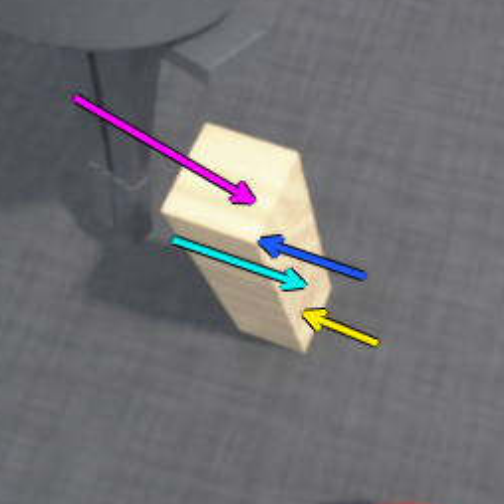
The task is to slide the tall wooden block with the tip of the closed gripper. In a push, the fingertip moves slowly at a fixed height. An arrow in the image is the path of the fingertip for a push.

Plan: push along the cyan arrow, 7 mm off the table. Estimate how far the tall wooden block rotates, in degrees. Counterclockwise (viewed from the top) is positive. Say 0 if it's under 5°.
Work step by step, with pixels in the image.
The push goes from (175, 240) to (301, 284).
In the image, it goes mostly right.
The center of mass is at (263, 257). Projected to the push's height, it's at (283, 303).
The push's line passes above the center of mass.
Pushing right, above the center of mass, turns it clockwise.
Answer: -61
